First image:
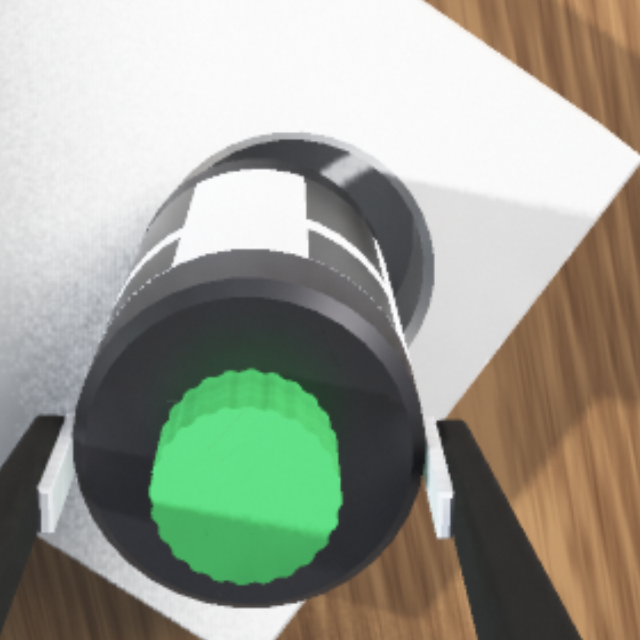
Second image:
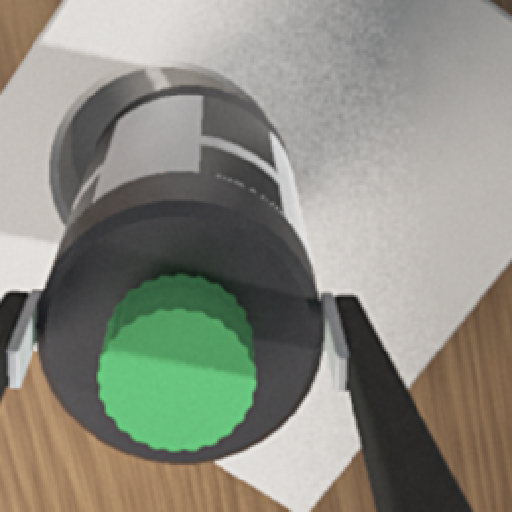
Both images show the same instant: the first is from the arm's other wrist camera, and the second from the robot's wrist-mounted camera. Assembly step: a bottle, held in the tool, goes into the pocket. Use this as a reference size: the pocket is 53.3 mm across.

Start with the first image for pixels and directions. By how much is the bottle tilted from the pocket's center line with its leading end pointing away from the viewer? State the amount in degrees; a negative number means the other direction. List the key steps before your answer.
If it were straight, the bottle would be seen about 19° from end-on
It's seen about 18° from end-on
Its back end leans 19 - 18 = 1° toward the viewer, so its leading end points away from the viewer
Final answer: 1
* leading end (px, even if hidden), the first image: (260, 275)
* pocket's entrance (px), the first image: (291, 271)
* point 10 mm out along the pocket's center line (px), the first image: (291, 287)
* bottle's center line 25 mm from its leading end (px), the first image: (257, 319)
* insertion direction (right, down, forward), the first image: [0.02, -0.19, 0.98]
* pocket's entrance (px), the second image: (165, 174)
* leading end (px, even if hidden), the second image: (190, 180)
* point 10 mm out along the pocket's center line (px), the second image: (163, 188)
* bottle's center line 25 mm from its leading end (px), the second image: (187, 219)
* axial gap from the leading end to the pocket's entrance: 3.4 mm
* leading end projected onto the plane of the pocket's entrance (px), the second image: (191, 175)
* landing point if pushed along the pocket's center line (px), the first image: (260, 270)
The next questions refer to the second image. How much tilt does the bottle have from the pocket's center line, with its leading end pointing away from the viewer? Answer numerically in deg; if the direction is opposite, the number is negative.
-1
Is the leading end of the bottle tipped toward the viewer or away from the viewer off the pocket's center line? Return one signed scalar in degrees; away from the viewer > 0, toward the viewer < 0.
-1
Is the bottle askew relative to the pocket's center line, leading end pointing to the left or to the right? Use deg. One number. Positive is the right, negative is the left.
0
